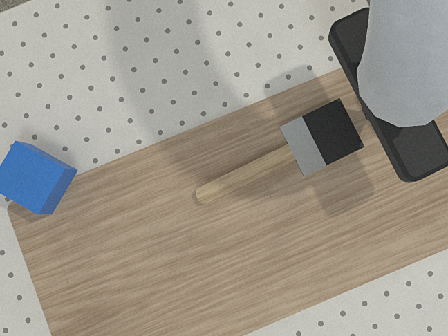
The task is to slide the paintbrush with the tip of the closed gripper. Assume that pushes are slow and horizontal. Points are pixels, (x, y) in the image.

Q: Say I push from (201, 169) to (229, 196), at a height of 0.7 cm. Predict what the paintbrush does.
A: It slides, and turns counterclockwise by about 15° (seen from above).
